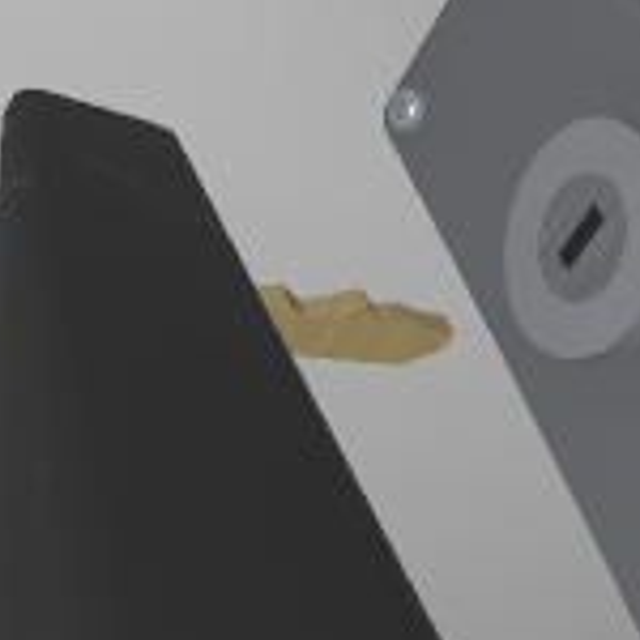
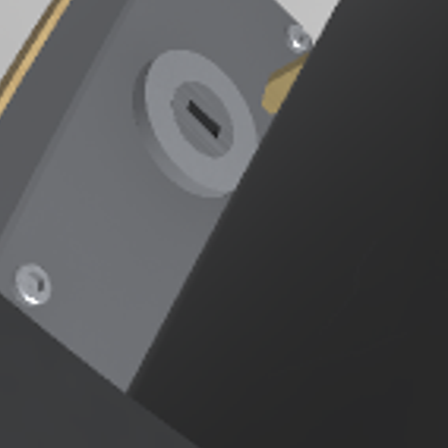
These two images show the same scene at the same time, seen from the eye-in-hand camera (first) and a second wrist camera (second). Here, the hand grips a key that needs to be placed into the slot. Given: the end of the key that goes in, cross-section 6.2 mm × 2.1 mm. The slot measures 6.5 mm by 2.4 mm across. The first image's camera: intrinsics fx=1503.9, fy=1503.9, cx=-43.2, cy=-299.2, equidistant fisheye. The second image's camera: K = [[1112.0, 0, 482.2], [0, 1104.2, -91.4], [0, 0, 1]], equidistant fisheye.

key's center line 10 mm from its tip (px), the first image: (343, 322)
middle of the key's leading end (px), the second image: (268, 104)
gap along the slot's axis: 19.3 mm
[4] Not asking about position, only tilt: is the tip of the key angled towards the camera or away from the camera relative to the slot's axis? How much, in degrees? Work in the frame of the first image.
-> 0 degrees
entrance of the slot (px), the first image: (581, 237)
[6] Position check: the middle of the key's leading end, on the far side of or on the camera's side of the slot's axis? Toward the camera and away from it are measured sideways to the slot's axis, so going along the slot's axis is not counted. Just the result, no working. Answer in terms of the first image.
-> camera's side
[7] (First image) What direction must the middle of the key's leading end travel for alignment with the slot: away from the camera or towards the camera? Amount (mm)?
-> 6.7 mm away
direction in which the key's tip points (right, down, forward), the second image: [-0.81, 0.48, 0.35]
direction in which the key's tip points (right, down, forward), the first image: [0.93, 0.27, 0.24]
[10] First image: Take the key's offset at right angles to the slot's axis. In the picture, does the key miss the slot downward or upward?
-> It misses downward in the picture.
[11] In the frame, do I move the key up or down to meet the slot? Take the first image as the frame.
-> up
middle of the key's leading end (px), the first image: (444, 332)
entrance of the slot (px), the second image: (203, 119)
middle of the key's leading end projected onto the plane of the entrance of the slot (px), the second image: (168, 158)
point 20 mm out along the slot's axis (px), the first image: (408, 215)
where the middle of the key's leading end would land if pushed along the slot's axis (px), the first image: (615, 344)
